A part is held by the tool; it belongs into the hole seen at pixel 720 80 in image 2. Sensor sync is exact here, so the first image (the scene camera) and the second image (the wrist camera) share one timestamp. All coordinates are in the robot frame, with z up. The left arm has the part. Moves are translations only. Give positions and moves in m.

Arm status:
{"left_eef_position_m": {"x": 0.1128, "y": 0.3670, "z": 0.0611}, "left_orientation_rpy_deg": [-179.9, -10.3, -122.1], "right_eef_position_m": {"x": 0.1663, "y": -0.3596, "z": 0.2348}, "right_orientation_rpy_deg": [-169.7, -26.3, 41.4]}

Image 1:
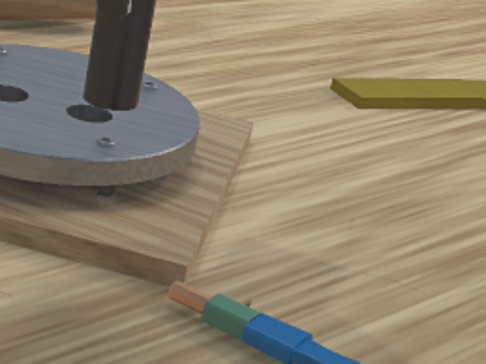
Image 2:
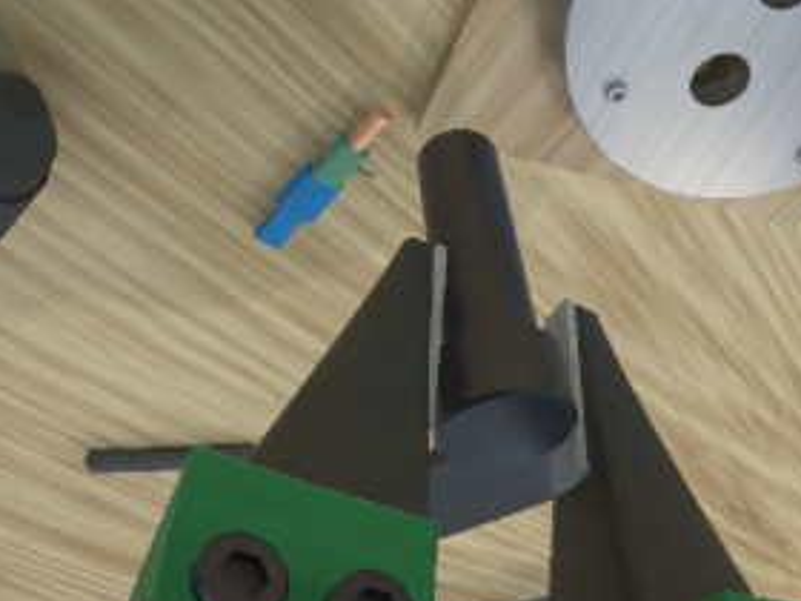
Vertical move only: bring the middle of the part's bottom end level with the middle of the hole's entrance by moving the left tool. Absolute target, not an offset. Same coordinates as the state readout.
{"x": 0.1128, "y": 0.3670, "z": 0.0393}
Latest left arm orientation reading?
[-179.9, -10.3, -122.1]
